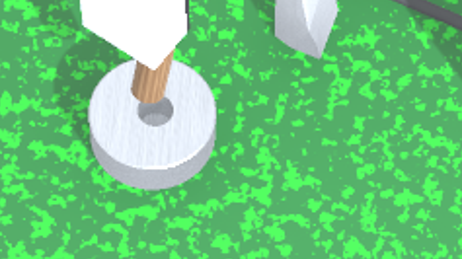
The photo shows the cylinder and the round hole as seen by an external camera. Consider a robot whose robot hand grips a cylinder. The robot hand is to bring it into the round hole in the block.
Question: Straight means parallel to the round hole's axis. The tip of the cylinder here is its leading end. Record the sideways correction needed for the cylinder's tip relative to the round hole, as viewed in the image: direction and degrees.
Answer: Right, 9°
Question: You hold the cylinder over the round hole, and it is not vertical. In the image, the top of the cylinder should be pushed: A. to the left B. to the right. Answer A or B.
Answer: A
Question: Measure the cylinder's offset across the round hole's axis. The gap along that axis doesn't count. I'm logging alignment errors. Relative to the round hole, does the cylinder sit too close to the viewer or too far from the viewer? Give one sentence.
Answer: It sits too close to the viewer.
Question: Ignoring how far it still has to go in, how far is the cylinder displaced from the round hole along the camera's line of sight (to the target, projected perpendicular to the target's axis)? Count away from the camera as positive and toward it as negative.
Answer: -3.3 mm
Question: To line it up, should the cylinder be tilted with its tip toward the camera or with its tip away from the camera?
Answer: Tilt it 12° with its tip away from the camera.
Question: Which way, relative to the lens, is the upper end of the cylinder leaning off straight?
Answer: Away from the lens
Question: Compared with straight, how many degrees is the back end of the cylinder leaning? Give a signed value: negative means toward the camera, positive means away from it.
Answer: +12°
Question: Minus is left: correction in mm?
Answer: 2.1 mm
